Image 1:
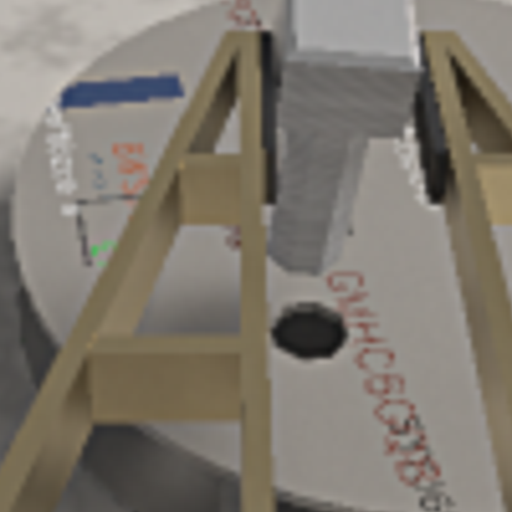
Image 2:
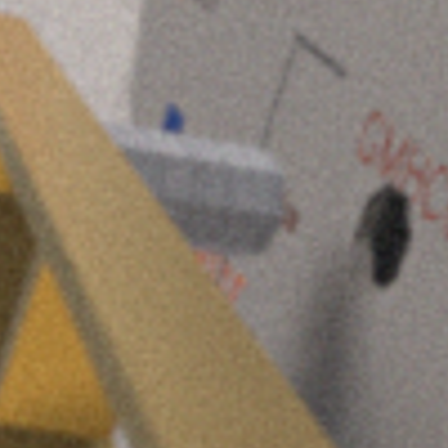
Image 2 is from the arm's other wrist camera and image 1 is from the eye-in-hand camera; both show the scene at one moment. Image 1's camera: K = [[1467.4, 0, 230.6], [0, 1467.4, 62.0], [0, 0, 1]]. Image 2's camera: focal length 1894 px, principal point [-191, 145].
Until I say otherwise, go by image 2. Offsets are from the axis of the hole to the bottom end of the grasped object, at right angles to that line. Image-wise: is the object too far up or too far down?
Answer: Too far up

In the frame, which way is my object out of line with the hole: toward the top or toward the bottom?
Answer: top

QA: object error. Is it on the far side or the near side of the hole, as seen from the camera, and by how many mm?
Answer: Far side, 4.2 mm

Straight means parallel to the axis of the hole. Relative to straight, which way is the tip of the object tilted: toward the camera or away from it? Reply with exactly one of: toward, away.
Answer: away

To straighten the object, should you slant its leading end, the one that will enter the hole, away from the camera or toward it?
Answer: toward

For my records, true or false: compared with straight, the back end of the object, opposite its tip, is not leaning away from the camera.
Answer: True
